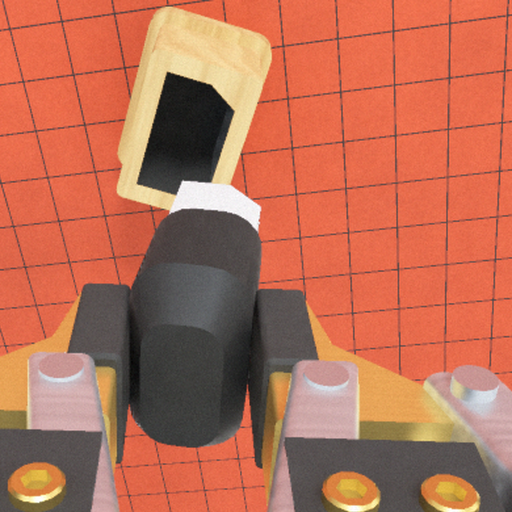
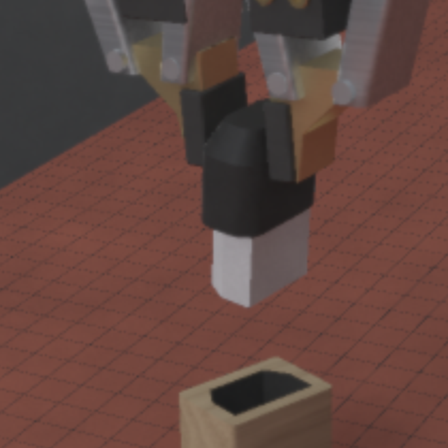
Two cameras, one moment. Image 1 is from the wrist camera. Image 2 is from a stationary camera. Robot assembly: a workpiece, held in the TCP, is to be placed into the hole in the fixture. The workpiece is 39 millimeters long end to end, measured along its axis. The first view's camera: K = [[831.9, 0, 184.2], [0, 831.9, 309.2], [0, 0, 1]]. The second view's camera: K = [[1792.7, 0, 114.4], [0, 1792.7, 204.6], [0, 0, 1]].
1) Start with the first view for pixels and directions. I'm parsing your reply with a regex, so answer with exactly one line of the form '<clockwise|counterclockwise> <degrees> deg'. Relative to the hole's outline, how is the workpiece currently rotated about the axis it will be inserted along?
counterclockwise 14 deg
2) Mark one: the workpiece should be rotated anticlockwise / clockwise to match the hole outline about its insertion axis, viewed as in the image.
clockwise
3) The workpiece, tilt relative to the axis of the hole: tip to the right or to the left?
Right
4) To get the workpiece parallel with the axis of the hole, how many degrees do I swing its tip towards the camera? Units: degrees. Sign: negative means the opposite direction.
1
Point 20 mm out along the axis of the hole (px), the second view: (253, 303)
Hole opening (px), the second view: (255, 390)
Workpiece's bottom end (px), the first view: (218, 244)
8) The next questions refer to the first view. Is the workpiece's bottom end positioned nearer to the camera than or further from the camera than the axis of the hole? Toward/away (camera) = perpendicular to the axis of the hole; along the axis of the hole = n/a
Further
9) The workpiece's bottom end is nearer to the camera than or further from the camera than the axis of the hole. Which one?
Further
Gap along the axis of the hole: 19.6 mm
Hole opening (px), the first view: (186, 140)
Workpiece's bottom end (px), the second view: (255, 282)
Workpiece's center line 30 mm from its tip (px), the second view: (260, 152)
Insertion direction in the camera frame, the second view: [0.05, 0.93, 0.36]
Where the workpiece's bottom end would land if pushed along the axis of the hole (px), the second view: (257, 365)
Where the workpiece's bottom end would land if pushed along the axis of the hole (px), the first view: (221, 192)
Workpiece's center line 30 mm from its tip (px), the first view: (191, 348)
